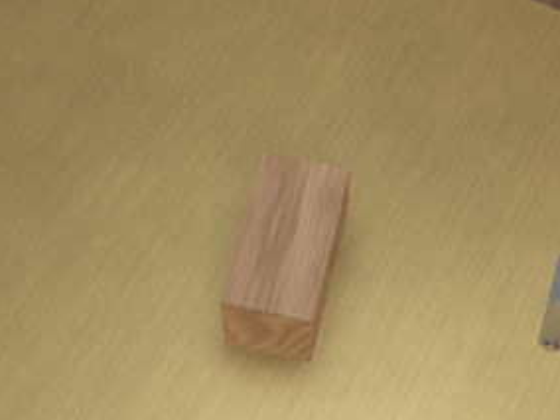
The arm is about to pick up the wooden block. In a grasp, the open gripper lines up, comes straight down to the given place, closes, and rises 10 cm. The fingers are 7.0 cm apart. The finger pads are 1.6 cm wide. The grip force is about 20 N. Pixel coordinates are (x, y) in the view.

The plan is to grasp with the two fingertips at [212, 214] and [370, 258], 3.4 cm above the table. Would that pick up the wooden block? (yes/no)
yes
